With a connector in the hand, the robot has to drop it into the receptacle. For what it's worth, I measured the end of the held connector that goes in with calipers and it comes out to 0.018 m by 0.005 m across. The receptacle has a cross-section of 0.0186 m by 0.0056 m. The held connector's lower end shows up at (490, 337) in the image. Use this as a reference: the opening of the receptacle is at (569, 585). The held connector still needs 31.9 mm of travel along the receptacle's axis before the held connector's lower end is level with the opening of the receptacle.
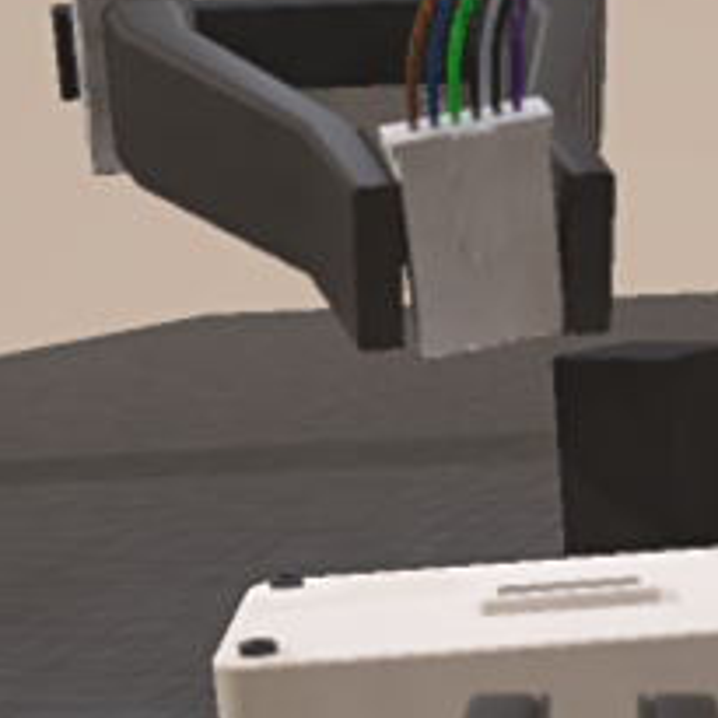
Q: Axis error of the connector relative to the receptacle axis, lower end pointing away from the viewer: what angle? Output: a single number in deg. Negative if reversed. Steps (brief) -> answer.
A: If it were straight, the connector would be seen about 85° from end-on
It's seen about 63° from end-on
Its top leans 85 - 63 = 22° toward the viewer, so its lower end points away from the viewer
So: 22
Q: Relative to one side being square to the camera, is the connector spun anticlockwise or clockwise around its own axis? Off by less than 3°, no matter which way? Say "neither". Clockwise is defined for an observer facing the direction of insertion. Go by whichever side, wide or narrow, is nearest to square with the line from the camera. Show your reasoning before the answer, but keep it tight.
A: Across its lower end, its midline runs from (420, 351) to (558, 322)
Square to the camera, that would run from (418, 344) to (561, 329)
So it's rolled about 12° anticlockwise
So: anticlockwise
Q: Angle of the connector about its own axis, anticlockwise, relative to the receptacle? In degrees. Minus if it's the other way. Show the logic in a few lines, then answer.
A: Across its lower end, its midline runs from (420, 351) to (558, 322)
Matched to the receptacle, that would run from (418, 344) to (561, 329)
So it's rolled about 13° anticlockwise
So: 13
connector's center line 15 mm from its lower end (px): (477, 225)
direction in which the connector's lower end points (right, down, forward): [0.07, 0.78, 0.62]
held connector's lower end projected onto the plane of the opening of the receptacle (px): (508, 587)
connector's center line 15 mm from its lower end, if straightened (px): (481, 214)
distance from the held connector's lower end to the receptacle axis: 8.0 mm
